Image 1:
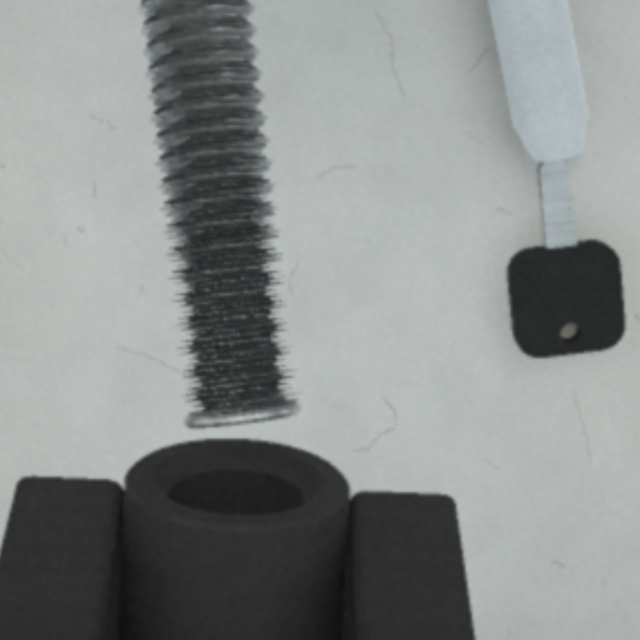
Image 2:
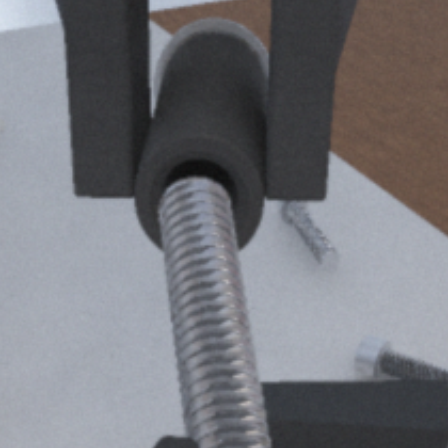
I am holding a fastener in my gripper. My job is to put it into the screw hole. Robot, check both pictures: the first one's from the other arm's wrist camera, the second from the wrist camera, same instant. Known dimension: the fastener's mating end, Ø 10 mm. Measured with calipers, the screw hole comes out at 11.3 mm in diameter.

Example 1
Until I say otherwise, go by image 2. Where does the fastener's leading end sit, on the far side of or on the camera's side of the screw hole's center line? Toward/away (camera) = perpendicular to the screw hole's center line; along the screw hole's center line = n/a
camera's side
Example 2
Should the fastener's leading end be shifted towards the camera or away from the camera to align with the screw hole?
away
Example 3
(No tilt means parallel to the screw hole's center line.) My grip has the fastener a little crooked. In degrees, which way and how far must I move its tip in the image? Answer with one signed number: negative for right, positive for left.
-12°
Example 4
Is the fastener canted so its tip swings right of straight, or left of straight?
Left
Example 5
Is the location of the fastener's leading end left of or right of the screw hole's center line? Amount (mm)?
left, 1 mm
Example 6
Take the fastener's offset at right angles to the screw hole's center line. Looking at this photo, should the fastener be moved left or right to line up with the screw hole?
It should be moved right.
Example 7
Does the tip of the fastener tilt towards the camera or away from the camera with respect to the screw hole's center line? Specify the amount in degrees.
towards, 15°
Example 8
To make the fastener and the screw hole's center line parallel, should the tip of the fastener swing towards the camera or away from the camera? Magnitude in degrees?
away, 15°
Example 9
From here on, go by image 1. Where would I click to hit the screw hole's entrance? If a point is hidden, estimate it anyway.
(237, 478)
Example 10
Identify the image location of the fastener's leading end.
(243, 420)
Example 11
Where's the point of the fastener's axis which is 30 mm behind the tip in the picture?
(202, 59)
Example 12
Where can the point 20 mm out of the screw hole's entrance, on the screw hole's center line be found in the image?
(249, 243)
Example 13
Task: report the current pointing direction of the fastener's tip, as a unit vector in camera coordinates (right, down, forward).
[0.12, 0.98, -0.15]
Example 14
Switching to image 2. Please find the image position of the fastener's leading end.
(194, 206)
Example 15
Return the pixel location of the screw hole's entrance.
(198, 204)
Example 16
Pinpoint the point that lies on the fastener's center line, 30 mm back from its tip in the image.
(219, 386)
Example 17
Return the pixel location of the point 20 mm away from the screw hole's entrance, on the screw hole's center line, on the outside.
(188, 278)
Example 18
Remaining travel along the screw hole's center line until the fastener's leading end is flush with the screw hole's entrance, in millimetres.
6 mm
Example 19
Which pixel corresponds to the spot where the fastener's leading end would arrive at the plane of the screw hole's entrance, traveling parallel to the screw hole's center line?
(196, 186)
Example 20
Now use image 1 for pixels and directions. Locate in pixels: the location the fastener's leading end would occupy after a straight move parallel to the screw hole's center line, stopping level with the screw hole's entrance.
(239, 490)
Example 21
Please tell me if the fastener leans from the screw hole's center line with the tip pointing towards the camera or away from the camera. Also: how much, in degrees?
towards, 16°
